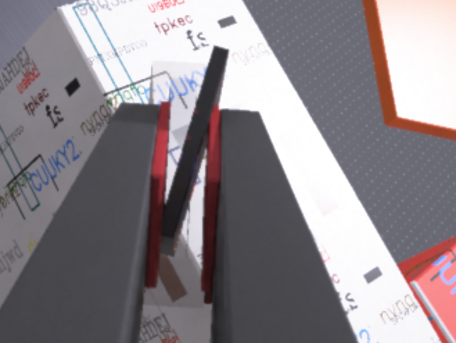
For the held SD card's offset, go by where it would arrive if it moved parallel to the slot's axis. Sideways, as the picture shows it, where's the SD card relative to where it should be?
Too far right

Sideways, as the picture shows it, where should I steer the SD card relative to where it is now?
Further left

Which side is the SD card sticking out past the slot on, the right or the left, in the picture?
right

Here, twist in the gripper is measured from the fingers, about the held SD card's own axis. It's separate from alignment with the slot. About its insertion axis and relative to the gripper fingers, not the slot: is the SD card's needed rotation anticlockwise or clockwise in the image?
anticlockwise

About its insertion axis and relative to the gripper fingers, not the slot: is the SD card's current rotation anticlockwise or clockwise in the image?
clockwise

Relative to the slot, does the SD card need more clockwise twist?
No.

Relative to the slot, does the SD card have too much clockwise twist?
Yes.

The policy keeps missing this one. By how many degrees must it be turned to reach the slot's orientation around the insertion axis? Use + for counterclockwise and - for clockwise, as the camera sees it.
13°

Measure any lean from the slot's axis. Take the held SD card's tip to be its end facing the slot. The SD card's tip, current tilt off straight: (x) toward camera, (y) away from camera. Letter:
y

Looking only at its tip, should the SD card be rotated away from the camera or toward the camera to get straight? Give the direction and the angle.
Toward the camera, 15°

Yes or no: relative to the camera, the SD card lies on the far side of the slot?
No
